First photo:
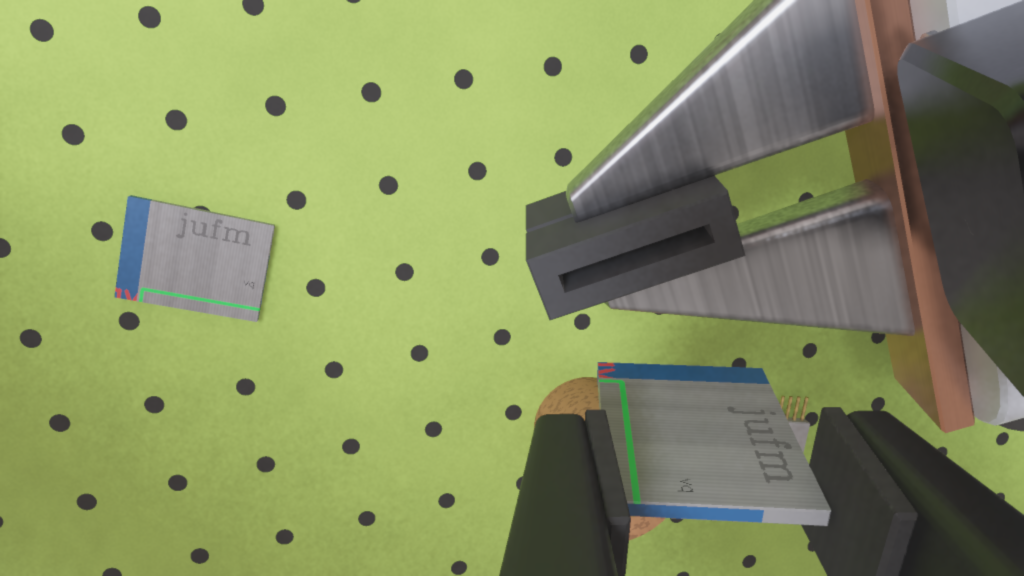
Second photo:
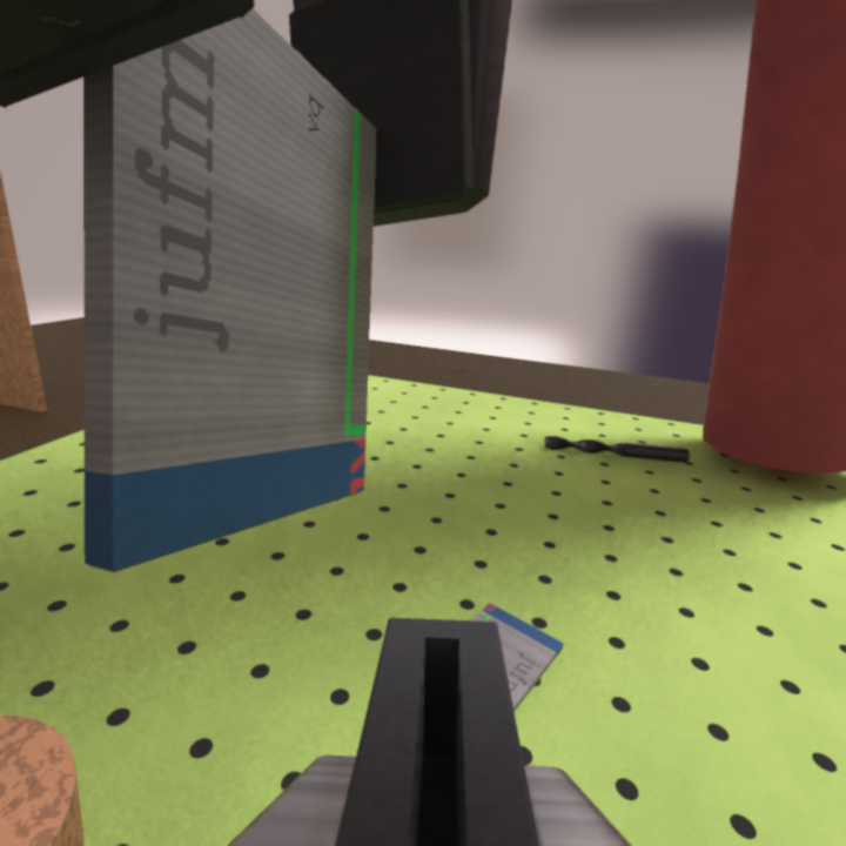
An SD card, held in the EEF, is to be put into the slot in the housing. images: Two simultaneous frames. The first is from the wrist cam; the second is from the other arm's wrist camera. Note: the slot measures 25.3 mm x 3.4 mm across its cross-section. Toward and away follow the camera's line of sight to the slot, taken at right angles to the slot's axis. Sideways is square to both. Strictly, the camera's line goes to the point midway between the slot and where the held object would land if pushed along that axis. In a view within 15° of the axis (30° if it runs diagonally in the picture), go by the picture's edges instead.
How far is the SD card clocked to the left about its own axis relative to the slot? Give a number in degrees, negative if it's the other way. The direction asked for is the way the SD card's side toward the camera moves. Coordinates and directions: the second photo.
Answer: 21
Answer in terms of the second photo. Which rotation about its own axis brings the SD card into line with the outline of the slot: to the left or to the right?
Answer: Right
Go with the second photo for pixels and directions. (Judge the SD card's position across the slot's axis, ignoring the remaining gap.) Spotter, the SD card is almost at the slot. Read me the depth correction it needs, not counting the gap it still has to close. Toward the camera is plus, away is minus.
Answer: +2 mm
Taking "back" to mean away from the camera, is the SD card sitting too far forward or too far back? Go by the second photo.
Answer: too far back
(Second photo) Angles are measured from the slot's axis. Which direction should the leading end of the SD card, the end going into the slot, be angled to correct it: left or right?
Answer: right
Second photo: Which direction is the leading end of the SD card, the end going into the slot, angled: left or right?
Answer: left
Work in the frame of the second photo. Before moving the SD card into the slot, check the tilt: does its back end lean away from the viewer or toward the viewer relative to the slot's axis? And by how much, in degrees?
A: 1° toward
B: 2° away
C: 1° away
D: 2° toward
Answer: B
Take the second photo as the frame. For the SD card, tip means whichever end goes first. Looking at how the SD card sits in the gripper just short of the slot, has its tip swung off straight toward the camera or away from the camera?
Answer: Its tip has swung 2° toward the camera.
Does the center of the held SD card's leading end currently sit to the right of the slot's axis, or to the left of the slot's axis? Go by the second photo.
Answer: Left
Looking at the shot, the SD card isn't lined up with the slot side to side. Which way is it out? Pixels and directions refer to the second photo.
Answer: Left
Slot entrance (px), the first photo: [635, 259]
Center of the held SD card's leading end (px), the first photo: [678, 370]
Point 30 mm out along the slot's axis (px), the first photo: [667, 345]
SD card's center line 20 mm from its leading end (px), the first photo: [700, 449]
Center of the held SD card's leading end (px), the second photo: [264, 518]
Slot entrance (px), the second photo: [440, 727]
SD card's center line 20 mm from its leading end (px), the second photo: [271, 228]
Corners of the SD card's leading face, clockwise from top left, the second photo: [84, 567], [344, 489], [364, 492], [112, 574]
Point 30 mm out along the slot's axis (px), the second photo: [449, 314]
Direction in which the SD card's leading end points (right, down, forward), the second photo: [-0.04, 1.00, 0.07]
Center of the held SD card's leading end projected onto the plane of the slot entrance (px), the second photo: [268, 725]
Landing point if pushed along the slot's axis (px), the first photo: [661, 324]
